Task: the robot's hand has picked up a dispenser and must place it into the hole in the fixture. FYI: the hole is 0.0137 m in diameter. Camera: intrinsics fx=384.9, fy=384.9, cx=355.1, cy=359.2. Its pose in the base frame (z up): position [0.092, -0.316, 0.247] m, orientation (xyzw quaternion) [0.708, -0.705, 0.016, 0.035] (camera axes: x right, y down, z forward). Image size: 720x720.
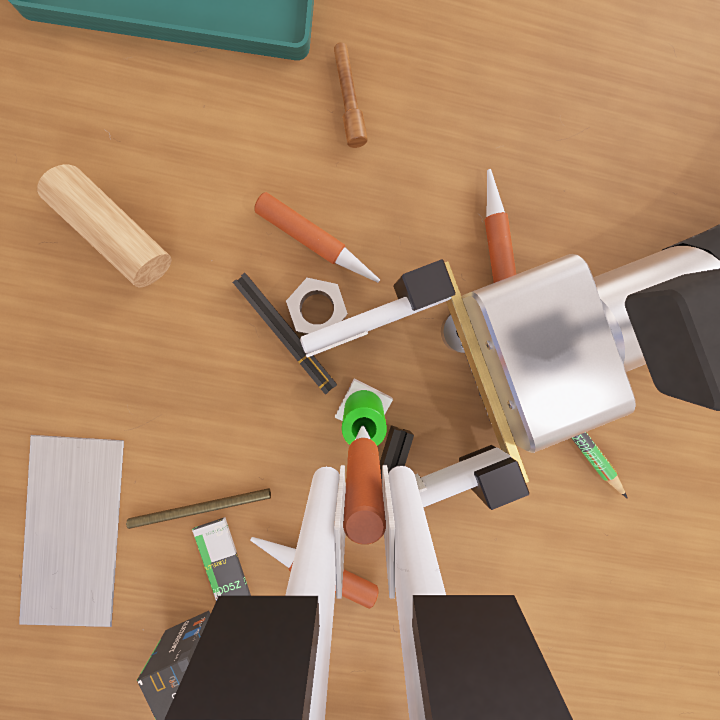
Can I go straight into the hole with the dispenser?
Yes. It's lined up and straight, so push it straight in.
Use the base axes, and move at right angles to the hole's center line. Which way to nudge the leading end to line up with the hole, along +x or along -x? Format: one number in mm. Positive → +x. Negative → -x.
-0.5
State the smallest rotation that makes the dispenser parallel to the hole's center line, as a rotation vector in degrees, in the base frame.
[0, 0, 0]
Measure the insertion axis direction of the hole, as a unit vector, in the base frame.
[0.17, -0.08, -0.98]
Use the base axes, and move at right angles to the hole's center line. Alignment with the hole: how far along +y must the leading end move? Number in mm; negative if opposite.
-0.7
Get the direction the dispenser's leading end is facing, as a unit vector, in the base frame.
[0.16, -0.08, -0.98]
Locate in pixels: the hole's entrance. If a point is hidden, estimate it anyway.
(364, 429)
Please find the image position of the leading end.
(362, 428)
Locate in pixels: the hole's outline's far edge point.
(364, 441)
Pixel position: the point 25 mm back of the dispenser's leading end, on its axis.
(363, 447)
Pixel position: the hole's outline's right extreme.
(376, 429)
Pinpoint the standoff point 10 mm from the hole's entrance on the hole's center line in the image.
(364, 436)
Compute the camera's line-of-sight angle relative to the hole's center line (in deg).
21
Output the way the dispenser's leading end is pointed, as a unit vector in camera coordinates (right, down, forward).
[0.01, -0.19, 0.98]
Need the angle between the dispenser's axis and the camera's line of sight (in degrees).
21
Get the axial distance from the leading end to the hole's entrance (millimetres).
0.2
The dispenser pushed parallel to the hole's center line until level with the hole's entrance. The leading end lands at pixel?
(362, 428)
